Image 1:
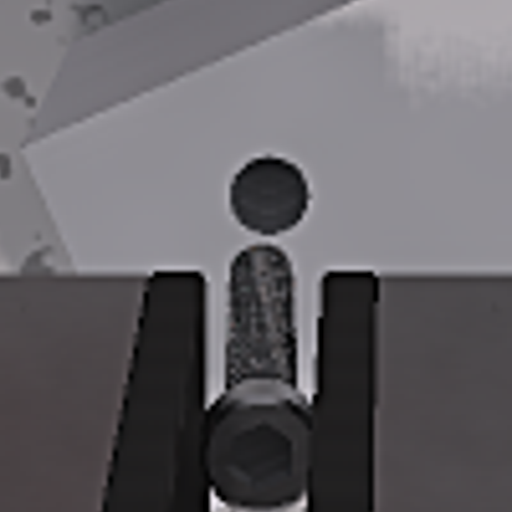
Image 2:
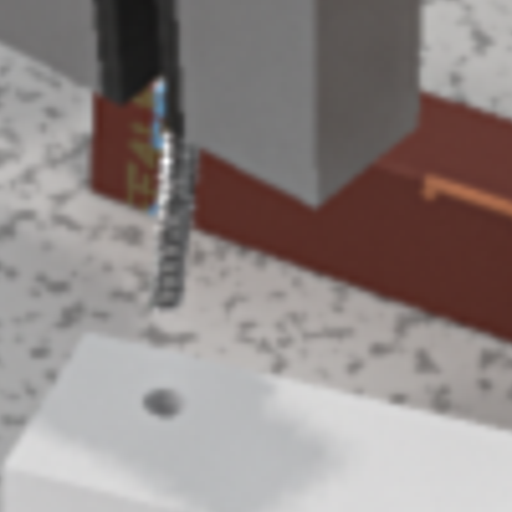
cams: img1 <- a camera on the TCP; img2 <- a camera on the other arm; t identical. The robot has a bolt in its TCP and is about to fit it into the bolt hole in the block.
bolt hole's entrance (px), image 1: (269, 196)
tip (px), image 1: (261, 273)
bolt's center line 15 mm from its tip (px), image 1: (261, 371)
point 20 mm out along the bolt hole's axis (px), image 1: (254, 312)
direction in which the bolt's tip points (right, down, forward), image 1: [-0.05, -0.05, 1.00]
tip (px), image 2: (165, 303)
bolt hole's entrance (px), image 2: (164, 402)
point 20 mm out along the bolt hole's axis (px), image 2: (178, 208)
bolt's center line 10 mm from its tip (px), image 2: (175, 204)
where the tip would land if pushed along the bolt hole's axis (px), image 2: (158, 406)
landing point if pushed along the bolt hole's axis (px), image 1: (268, 212)
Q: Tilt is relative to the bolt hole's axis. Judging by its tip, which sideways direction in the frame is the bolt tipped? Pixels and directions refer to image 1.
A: Left
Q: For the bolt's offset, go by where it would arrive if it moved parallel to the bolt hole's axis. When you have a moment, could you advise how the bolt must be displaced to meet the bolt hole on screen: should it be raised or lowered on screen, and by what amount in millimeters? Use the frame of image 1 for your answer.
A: Raised, 0.8 mm
